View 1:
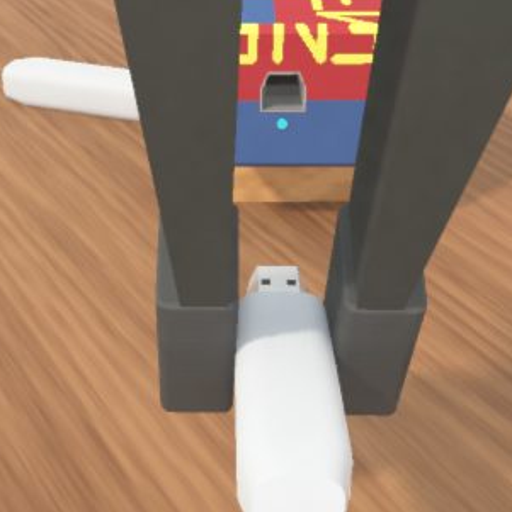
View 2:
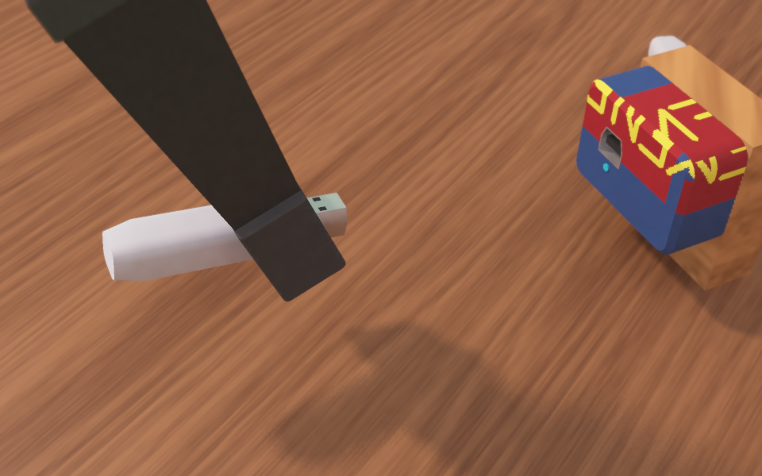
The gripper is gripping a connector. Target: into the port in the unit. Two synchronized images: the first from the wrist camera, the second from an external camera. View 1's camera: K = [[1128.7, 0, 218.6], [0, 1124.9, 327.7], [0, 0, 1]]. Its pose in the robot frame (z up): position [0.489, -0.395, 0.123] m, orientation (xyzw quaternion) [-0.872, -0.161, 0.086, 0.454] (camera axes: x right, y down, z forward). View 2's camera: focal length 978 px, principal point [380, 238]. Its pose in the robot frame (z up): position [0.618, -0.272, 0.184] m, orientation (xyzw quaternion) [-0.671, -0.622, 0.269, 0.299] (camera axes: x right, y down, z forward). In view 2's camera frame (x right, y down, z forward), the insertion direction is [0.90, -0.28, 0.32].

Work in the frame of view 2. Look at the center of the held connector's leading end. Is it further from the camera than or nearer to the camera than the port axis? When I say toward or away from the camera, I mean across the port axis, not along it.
further
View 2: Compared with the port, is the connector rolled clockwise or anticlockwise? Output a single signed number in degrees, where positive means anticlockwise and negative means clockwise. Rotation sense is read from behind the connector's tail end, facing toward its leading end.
-1
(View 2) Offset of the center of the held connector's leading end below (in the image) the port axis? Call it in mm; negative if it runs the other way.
-3.9
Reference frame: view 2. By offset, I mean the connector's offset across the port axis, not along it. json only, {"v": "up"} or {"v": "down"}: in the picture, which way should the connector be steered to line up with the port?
{"v": "down"}
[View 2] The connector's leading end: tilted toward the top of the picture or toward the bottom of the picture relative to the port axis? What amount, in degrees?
6 degrees down
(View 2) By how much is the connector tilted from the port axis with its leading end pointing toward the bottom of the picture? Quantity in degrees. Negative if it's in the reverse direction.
6
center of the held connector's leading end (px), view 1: [275, 288]
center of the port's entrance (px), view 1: [283, 92]
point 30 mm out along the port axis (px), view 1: [290, 160]
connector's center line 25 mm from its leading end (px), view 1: [284, 374]
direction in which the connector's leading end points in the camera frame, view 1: [0.00, -0.46, 0.89]
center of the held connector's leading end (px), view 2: [340, 212]
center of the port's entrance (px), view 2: [611, 146]
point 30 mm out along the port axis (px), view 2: [509, 177]
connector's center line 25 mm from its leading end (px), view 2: [237, 231]
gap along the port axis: 73.0 mm
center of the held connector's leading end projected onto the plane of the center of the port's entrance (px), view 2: [601, 133]
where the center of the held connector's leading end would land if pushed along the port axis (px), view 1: [260, 87]
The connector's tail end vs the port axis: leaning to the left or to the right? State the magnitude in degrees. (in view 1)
1 degree right
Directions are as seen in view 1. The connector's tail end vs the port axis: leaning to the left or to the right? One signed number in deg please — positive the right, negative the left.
1
